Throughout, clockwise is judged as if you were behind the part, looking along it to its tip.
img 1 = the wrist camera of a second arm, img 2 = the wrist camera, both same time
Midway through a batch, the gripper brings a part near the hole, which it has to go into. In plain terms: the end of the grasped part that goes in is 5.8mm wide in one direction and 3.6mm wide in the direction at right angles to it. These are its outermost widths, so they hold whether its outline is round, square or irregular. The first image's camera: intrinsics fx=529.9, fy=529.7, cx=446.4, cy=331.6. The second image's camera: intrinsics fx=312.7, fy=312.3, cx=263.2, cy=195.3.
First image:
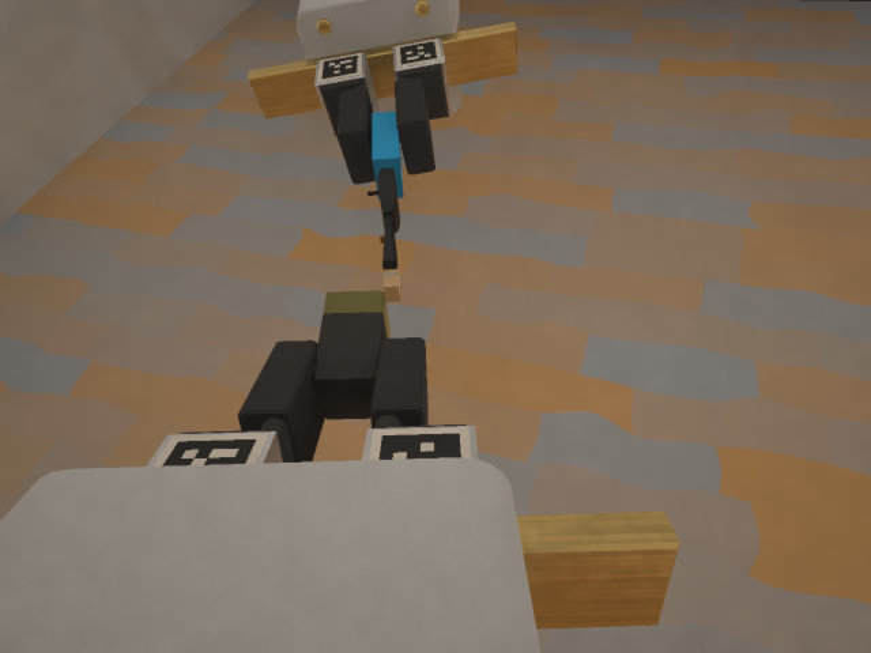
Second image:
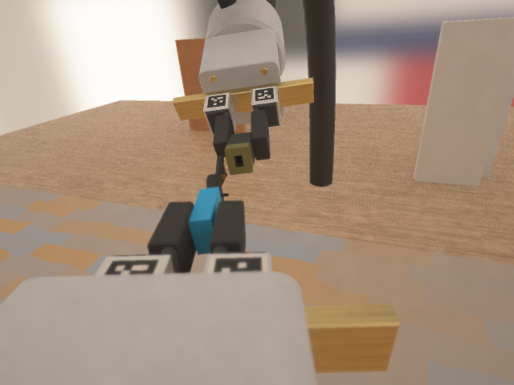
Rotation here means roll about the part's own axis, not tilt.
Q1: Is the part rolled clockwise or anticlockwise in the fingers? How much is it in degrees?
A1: Anticlockwise, 7°
